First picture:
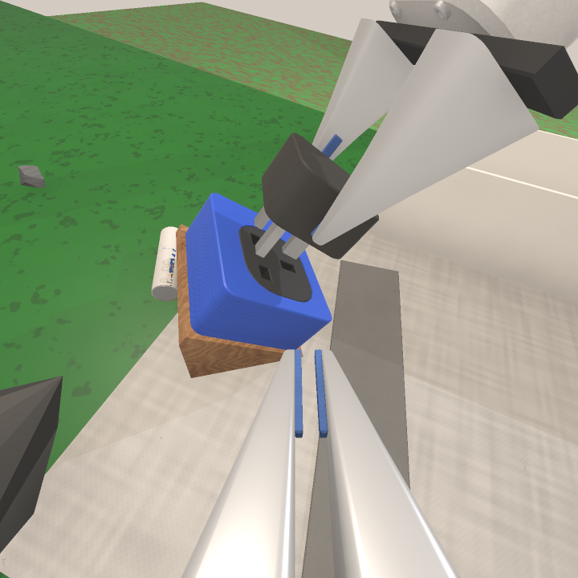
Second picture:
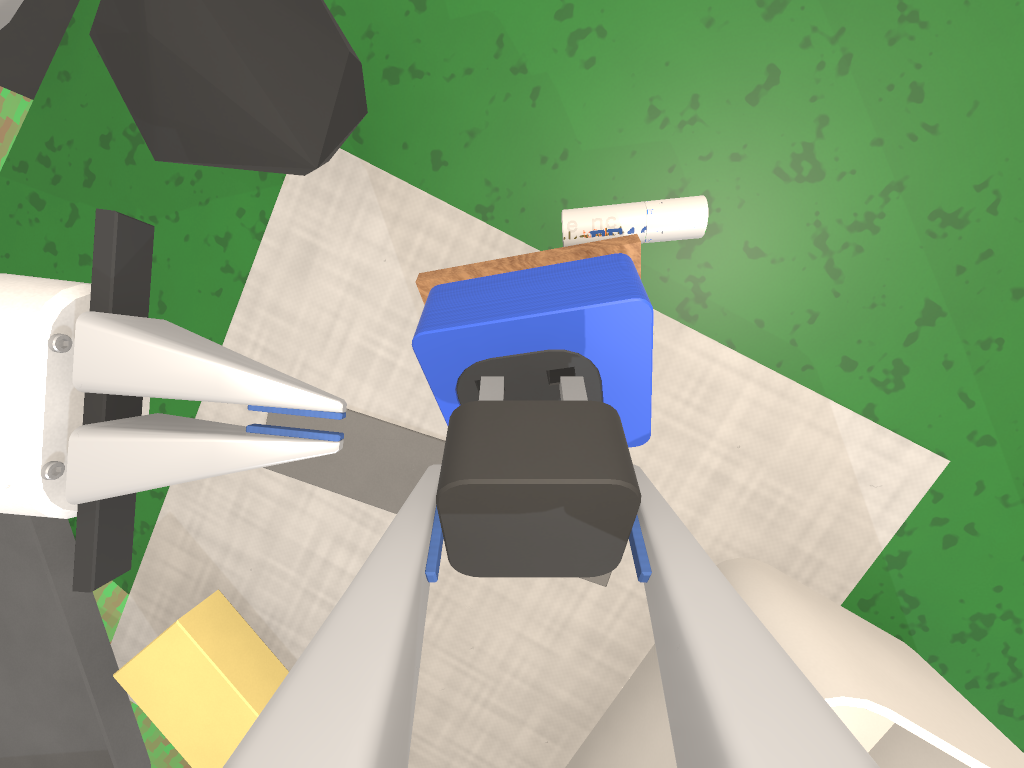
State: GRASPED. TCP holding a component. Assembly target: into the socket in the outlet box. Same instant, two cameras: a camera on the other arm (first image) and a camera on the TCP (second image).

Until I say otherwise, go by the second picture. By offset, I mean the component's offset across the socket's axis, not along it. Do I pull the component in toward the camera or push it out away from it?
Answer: Push it out away from the camera, 5.8 mm.
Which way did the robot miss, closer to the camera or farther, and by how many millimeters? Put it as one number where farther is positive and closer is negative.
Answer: -5.8 mm
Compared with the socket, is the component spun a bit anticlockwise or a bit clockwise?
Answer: clockwise
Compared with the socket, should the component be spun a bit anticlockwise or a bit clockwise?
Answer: anticlockwise
